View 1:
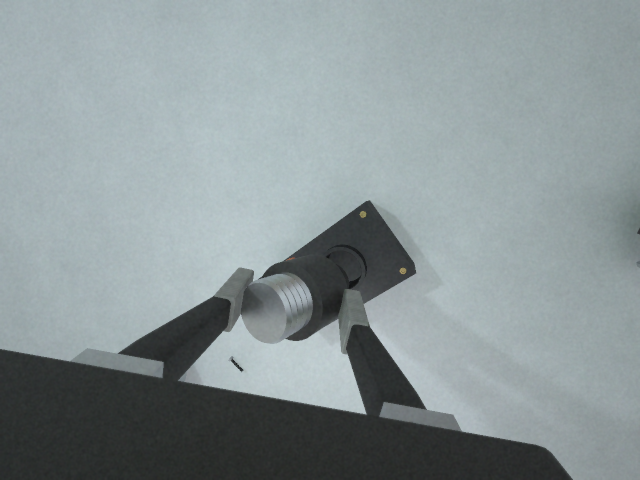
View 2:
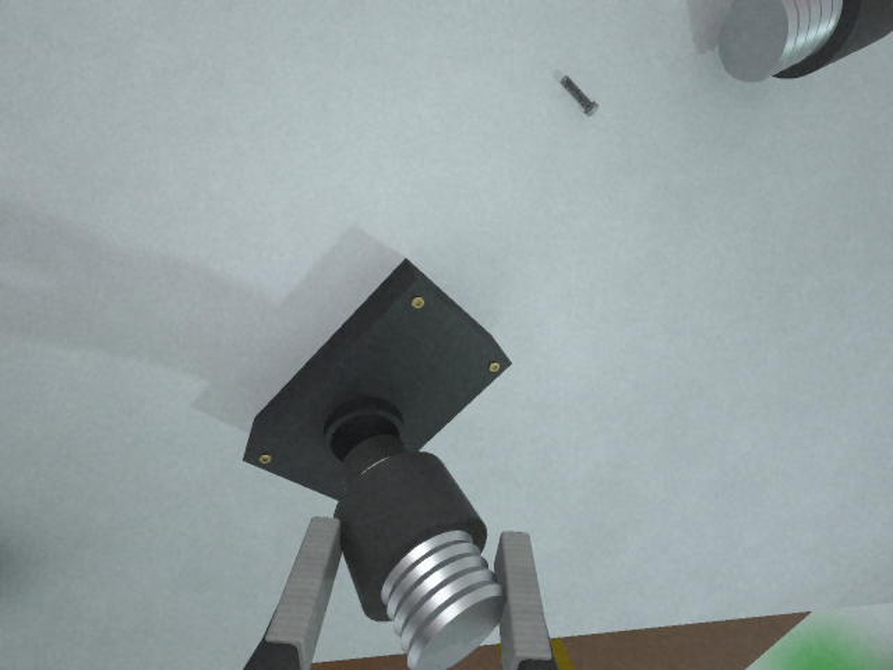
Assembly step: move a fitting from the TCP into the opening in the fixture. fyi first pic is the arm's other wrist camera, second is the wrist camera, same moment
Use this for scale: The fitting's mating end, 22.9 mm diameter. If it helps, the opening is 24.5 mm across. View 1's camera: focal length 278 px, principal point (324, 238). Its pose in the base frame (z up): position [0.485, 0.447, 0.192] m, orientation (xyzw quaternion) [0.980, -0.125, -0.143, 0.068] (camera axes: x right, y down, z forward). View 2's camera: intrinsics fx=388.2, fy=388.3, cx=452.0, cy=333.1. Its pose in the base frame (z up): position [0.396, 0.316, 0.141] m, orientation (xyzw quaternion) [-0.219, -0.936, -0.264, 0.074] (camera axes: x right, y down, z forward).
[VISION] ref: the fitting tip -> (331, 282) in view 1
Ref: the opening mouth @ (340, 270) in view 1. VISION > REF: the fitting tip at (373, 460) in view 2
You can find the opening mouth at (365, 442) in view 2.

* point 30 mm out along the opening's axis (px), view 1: (328, 287)
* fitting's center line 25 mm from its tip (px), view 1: (307, 292)
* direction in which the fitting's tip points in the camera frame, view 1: [0.51, -0.08, 0.86]
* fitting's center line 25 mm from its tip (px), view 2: (404, 521)
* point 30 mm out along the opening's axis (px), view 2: (372, 512)
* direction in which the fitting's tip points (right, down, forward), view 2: [-0.51, -0.45, 0.74]
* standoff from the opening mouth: 13.1 mm
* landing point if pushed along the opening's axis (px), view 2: (370, 434)
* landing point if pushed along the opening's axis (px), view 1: (336, 275)
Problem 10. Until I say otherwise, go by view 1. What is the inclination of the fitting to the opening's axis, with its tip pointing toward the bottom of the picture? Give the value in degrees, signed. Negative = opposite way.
+4.0
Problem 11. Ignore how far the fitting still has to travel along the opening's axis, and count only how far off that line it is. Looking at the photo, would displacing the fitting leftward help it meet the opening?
No
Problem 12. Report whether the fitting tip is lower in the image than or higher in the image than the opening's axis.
lower
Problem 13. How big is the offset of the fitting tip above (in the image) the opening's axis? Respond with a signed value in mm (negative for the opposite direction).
-3.2
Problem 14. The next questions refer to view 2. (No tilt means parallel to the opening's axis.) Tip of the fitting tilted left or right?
Left
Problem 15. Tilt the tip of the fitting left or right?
Right
